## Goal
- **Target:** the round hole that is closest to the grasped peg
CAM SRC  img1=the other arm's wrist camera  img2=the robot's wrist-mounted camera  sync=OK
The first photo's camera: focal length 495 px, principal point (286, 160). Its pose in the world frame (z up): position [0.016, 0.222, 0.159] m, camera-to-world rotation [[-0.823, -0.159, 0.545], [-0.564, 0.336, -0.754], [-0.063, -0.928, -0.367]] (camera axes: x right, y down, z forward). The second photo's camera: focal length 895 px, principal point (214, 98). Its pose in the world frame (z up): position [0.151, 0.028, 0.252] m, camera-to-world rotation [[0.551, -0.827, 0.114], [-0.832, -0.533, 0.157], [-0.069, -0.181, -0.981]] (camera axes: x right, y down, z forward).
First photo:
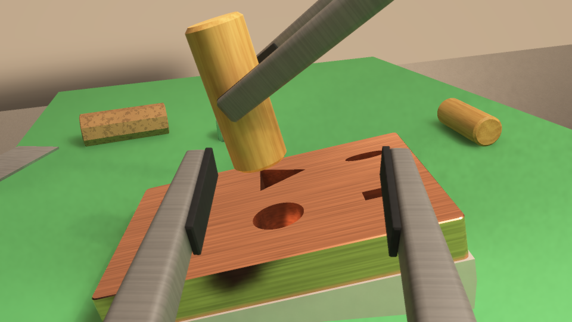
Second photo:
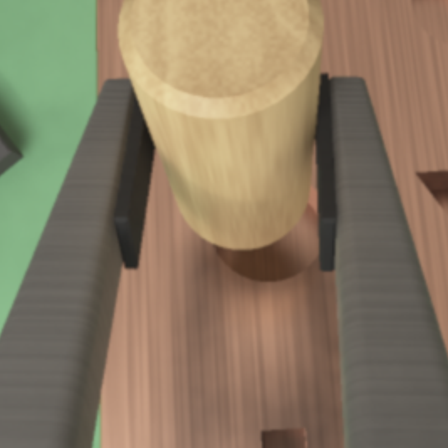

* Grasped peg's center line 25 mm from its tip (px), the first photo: (245, 115)
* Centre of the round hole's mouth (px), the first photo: (278, 215)
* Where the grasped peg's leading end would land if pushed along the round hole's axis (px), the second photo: (249, 219)
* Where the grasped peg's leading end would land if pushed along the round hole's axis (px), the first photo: (276, 219)
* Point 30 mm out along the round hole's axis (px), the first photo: (264, 164)
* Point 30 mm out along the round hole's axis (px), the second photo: (264, 193)
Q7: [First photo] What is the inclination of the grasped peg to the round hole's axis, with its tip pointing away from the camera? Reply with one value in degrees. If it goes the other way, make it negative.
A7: -1
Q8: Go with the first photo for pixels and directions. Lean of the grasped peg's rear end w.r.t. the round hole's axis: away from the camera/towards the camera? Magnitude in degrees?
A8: 1 degree away
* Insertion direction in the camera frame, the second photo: [0.08, 0.33, 0.94]
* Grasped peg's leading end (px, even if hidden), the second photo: (242, 185)
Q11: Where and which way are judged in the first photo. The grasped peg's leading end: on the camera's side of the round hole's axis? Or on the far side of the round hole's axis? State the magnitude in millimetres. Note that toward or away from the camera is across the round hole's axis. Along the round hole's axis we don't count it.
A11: 4.1 mm to the camera's side
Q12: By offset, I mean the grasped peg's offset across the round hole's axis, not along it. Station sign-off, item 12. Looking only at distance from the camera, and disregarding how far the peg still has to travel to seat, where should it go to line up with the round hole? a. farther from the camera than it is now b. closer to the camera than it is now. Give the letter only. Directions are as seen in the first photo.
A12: a
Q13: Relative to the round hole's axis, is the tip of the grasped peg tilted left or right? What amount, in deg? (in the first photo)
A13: 4 degrees right
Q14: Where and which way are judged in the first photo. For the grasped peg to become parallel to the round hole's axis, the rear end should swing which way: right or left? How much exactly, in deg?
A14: 4 degrees right
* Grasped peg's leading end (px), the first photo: (261, 161)
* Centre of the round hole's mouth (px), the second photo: (267, 222)
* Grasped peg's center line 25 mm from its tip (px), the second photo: (236, 142)
